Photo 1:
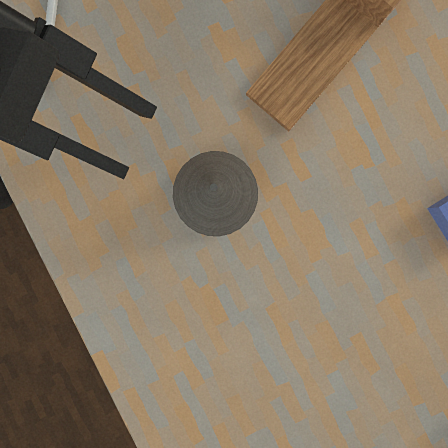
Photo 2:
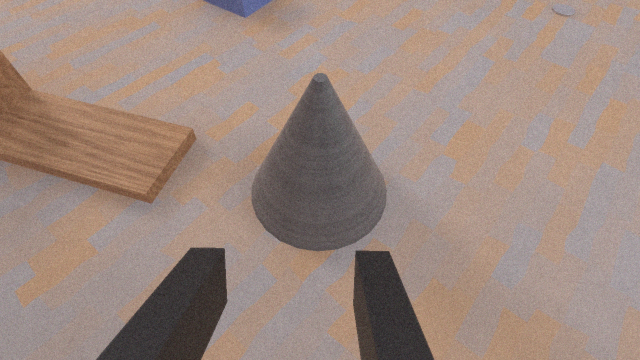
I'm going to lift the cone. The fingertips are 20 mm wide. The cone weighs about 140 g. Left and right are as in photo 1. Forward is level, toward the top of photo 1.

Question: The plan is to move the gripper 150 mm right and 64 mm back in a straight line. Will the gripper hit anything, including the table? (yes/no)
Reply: yes
